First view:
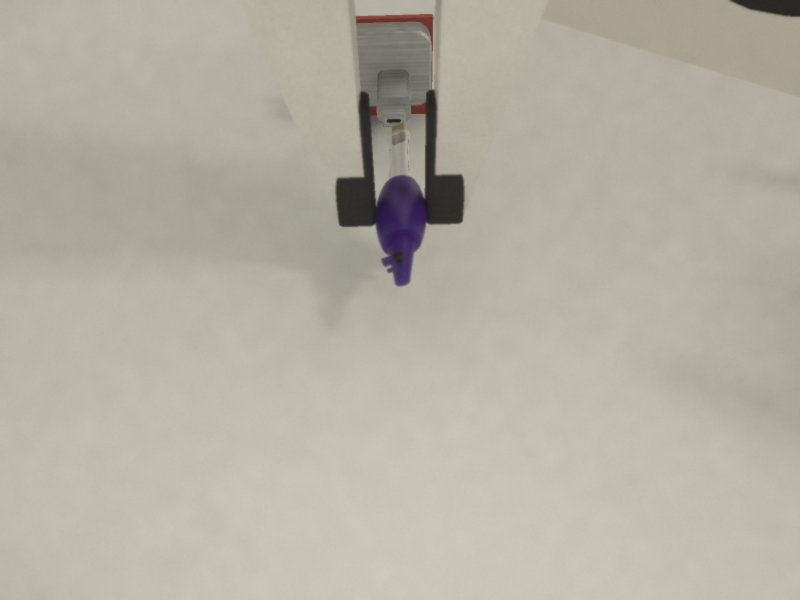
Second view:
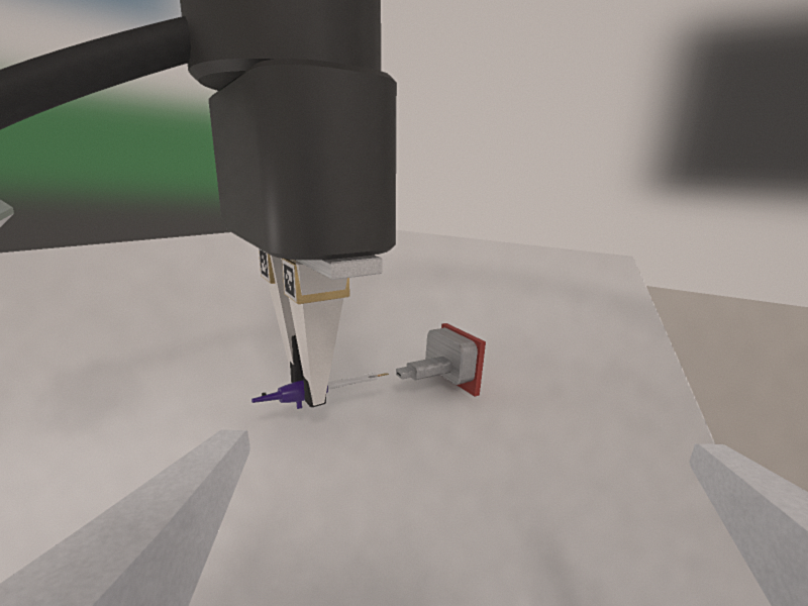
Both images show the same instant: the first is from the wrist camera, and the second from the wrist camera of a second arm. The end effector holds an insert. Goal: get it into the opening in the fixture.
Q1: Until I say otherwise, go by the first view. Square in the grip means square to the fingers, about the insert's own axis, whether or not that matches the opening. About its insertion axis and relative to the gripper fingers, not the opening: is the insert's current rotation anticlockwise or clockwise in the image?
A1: anticlockwise
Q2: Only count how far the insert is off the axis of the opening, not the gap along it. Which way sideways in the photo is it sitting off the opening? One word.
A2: right
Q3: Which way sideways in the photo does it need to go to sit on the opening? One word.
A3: left
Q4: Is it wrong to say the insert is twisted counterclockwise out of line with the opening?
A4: No
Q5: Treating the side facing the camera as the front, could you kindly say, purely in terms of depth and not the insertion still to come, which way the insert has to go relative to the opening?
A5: Toward the back
